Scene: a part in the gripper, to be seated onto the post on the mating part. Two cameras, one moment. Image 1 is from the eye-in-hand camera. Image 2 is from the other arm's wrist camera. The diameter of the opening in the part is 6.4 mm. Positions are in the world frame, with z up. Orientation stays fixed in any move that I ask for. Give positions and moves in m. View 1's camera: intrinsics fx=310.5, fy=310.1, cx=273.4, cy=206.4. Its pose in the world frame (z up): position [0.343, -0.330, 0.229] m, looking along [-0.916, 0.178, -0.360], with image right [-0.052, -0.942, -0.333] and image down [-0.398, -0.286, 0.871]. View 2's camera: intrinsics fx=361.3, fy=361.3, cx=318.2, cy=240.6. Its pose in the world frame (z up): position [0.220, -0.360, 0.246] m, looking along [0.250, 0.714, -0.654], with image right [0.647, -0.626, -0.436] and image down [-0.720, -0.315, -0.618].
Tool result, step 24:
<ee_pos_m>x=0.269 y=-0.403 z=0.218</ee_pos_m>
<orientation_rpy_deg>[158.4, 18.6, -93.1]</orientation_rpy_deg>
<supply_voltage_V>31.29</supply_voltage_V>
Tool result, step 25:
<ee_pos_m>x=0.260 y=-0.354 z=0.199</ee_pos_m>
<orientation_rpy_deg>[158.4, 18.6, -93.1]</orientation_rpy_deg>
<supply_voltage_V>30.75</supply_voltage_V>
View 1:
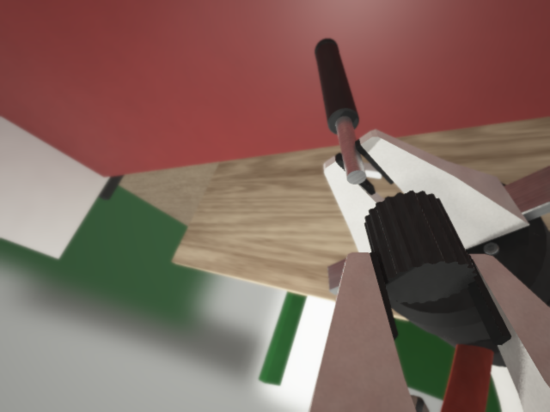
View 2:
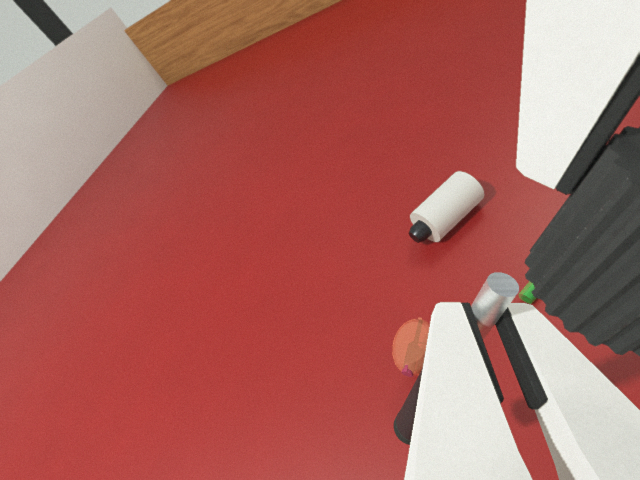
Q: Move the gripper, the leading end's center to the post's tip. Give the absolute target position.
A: x=0.259 y=-0.339 z=0.190
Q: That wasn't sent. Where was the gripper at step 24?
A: x=0.269 y=-0.403 z=0.218
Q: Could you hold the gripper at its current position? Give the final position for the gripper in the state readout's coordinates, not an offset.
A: x=0.260 y=-0.354 z=0.199
